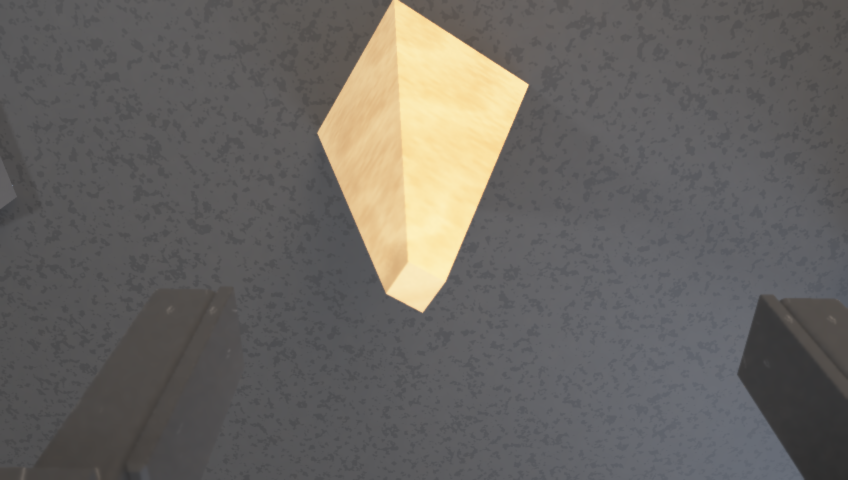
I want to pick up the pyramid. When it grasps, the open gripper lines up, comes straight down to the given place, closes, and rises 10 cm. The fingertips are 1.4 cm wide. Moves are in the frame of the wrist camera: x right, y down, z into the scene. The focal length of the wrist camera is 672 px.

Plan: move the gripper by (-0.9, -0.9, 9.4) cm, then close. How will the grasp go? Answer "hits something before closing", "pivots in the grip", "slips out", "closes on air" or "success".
slips out
